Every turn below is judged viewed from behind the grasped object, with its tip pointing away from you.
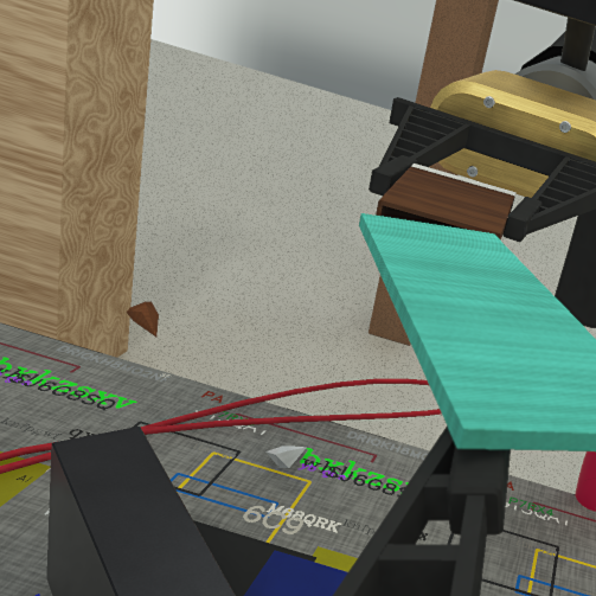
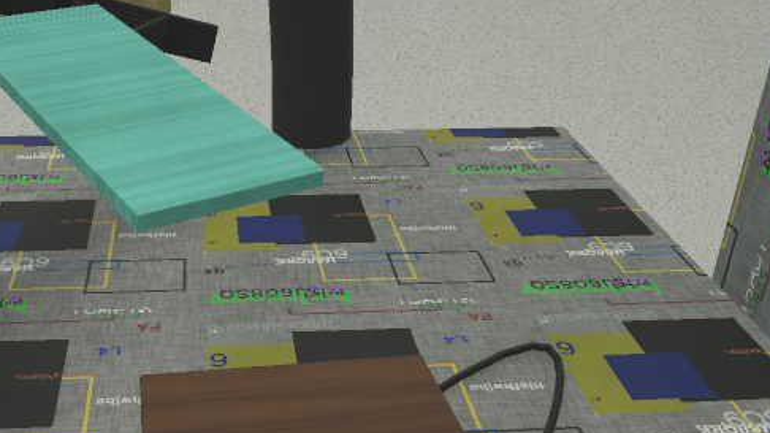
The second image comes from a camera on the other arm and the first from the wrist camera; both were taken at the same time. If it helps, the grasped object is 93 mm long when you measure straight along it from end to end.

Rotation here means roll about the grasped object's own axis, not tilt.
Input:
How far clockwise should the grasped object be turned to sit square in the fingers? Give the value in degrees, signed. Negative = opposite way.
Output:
-15.6
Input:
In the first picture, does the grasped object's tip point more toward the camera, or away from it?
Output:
away
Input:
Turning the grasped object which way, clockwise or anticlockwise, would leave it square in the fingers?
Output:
anticlockwise
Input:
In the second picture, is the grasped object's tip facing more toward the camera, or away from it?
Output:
toward
